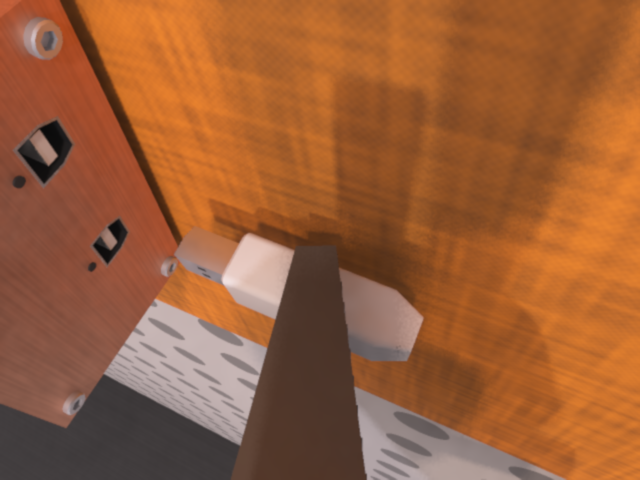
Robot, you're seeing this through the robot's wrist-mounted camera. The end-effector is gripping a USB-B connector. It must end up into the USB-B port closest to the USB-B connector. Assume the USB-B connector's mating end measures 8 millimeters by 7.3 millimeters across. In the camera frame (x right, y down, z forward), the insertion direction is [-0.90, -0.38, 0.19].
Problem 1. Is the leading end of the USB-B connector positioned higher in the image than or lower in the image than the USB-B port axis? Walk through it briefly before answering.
Leading end at [188, 246], USB-B port at [112, 240]
Gap along the axis ≈ 16.2 mm
Pushed straight in, it lands at [122, 216]
Its miss has a component of 26.0 px up in the image
Scale that way ≈ 4.87 px/mm
Offset = 26.0 / 4.87 = 5.3 mm
Answer: Higher

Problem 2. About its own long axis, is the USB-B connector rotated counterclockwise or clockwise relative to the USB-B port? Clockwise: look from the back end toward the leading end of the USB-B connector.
Counterclockwise

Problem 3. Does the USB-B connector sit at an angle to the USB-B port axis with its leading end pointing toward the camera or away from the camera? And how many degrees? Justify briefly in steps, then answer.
If it were straight, the USB-B connector would be seen about 66° from end-on
It's seen about 64° from end-on
Its back end leans 66 - 64 = 2° toward the camera, so its leading end points away from the camera
Answer: Away, 2°

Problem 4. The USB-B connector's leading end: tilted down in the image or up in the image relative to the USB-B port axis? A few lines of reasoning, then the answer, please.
Leading end at [188, 246]
30 mm back along its center line: [324, 302]
If it were straight, that would be at [323, 307]
The difference has a component of 4.8 px up in the image
At about 5.32 px/mm, that's 4.8 / 5.32 = 0.9 mm
Its back end leans asin(0.9 / 30) = 2° that way, so its leading end points down in the image
Answer: Down

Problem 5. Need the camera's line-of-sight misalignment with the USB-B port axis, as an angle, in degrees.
58°

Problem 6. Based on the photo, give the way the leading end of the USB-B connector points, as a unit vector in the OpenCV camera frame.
[-0.91, -0.35, 0.23]

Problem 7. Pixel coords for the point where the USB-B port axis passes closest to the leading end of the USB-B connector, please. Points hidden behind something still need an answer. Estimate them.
[178, 271]
